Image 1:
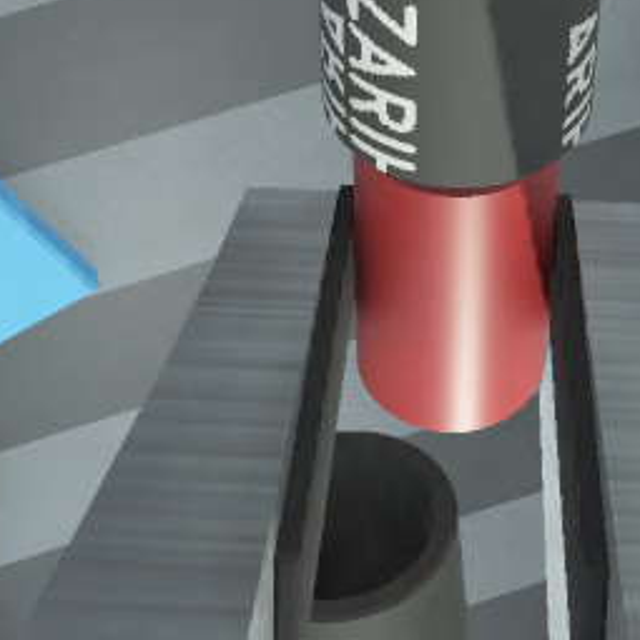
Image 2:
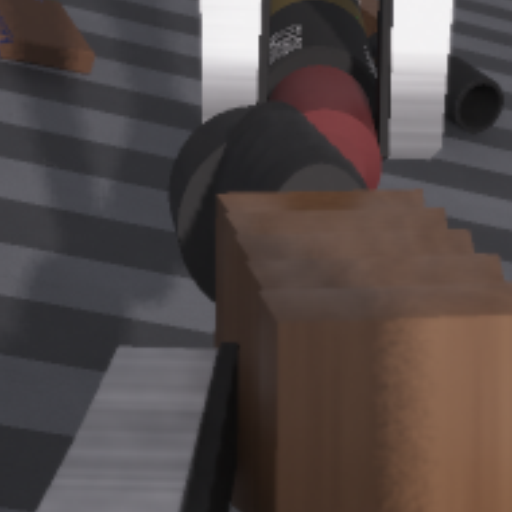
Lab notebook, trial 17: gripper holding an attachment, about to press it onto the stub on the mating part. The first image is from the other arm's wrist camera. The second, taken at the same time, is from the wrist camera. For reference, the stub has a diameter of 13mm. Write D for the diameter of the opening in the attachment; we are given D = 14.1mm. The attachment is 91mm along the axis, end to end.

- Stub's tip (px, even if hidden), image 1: [449, 370]
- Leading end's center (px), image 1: [339, 517]
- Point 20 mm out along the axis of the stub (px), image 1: [444, 548]
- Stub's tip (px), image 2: [324, 171]
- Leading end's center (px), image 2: [253, 190]
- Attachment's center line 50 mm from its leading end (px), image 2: [313, 297]
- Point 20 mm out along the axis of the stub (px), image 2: [330, 230]
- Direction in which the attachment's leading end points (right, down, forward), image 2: [-0.17, 0.05, 0.98]
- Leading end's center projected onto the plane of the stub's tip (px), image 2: [254, 152]
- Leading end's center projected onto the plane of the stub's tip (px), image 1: [336, 390]
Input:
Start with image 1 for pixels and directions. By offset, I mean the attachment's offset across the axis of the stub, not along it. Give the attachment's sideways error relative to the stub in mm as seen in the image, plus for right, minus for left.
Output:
-8 mm
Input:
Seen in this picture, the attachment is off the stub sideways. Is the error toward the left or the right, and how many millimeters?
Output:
Toward the left, 8 mm
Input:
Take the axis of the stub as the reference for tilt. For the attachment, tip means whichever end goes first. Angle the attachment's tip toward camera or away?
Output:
toward
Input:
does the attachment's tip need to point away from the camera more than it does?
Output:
no
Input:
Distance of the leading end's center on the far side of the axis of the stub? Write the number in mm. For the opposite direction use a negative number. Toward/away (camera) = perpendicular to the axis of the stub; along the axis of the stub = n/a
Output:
-2
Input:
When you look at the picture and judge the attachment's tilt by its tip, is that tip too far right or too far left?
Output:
The tip is too far left.
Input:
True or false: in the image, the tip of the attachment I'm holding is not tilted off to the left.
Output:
False
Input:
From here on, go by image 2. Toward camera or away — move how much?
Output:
3 mm away from the camera.
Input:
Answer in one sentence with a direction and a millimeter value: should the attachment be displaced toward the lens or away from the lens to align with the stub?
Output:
It should be displaced 3 mm away from the lens.
